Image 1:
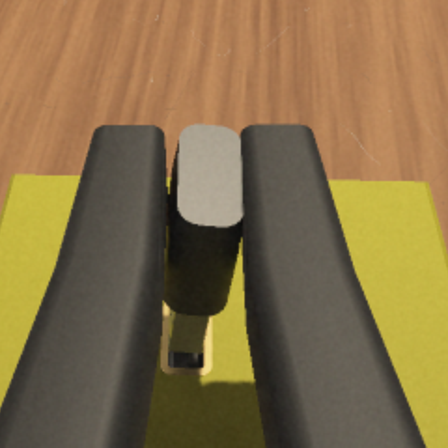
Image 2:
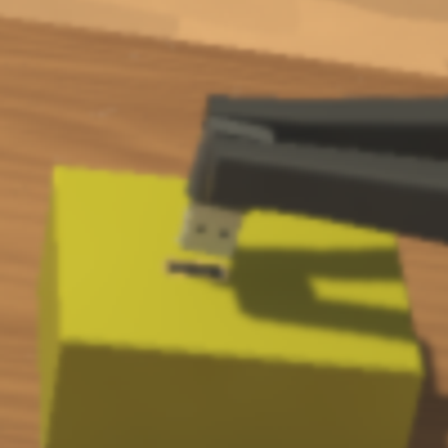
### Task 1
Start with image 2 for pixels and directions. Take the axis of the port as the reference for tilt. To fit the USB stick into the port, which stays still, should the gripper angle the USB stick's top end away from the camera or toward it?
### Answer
Angle the top end 8 degrees toward the camera.

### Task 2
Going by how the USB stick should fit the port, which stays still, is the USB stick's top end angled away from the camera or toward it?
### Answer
The top end is angled 8 degrees away from the camera.

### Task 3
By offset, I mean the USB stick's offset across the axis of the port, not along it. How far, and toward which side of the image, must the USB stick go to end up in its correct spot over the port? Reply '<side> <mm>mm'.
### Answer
left 1.1mm

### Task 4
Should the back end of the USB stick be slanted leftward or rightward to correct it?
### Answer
It should be slanted leftward.

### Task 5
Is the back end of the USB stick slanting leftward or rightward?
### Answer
It slants rightward.

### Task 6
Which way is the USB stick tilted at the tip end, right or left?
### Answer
Left
